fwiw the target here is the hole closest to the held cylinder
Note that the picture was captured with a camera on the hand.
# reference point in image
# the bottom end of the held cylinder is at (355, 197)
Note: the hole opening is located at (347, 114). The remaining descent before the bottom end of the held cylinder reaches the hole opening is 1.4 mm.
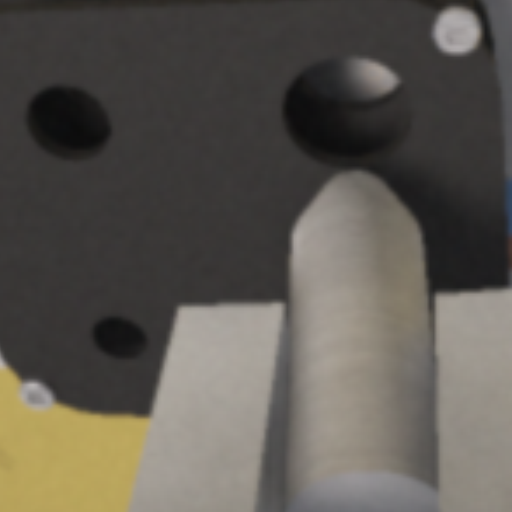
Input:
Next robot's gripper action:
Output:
Tilt the held cylinder's tail end 3° left and 3° toward the camera, pivoting on its tip. Move the held cylinder 1.9 mm left and 12.5 mm toward the camera. Then guide it straight in.

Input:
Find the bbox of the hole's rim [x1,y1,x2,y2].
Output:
[282, 57, 412, 168]

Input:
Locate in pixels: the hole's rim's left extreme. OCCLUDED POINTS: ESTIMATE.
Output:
(282, 109)

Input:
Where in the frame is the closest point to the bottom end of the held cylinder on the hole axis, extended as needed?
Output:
(346, 119)

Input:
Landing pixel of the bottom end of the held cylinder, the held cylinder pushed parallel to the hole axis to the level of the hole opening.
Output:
(355, 191)

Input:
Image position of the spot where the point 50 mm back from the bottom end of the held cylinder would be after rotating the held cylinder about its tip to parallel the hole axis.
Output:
(341, 459)
